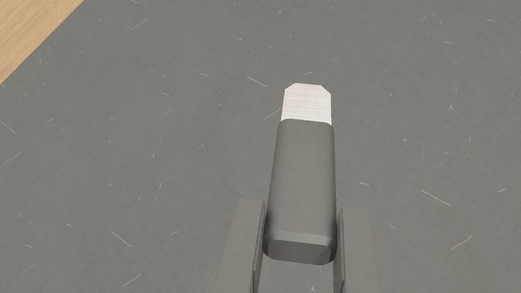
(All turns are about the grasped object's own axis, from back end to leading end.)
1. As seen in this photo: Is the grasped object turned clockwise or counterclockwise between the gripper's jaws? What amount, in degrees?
2° clockwise
